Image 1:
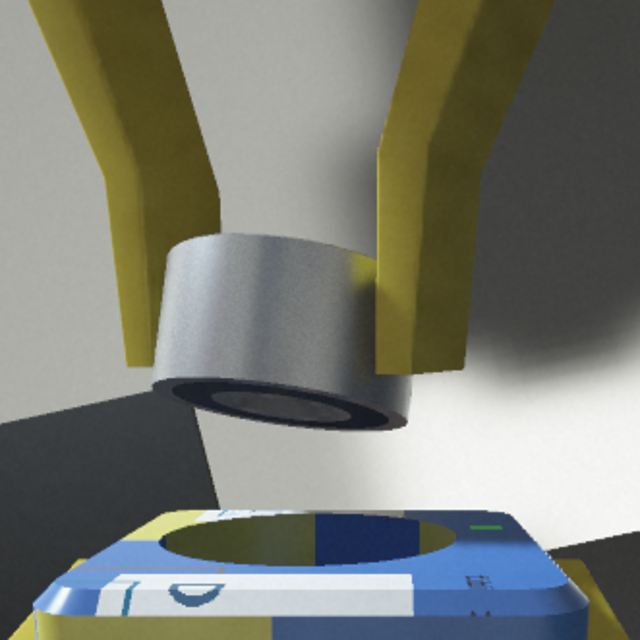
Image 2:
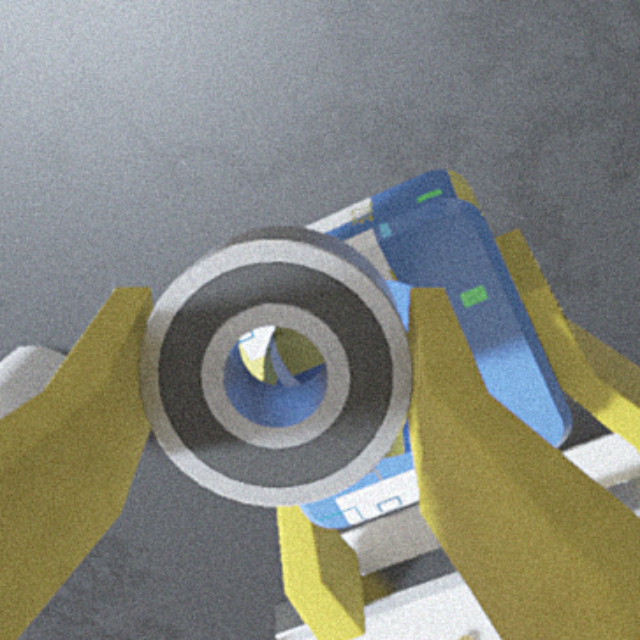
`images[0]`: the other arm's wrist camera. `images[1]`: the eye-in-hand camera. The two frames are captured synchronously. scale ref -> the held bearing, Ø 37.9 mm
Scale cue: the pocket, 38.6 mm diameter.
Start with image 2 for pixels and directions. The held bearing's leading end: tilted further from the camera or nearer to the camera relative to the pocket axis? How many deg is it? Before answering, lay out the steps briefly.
Leading end at (285, 343)
10 mm back along its center line: (280, 360)
If it were straight, that would be at (279, 375)
The difference has a component of 13.9 px nearer to the camera
At about 5.88 px/mm, that's 13.9 / 5.88 = 2.4 mm
Its back end leans asin(2.4 / 10) = 14° that way, so its leading end points further from the camera
=> further, 14°

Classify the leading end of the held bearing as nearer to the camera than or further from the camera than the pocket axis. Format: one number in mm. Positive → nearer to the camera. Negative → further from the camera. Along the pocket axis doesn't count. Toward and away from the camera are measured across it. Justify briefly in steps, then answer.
Image 2: leading end at (285, 343), pocket at (366, 374)
Image 1: leading end at (281, 407), pocket at (310, 535)
Let g be the gap along the axis, d the offset away from image 2's camera, and s the offset to the right in image 2
s ≈ -14.3 mm
In image 2 it looks -5.1 mm out along the axis: 0.5 g + 0.86 d + 0.08 s = -5.1
In image 1 it looks 19.1 mm out along the axis: 0.98 g - 0.14 d - 0.1 s = 19.1
Solving: g = 16.0 mm, d = -13.9 mm
=> +13.9
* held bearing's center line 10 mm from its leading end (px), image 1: (289, 341)
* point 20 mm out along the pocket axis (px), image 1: (307, 379)
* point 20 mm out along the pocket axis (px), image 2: (367, 436)
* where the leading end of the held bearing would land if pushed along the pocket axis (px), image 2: (292, 301)
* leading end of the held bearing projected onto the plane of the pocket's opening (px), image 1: (284, 513)
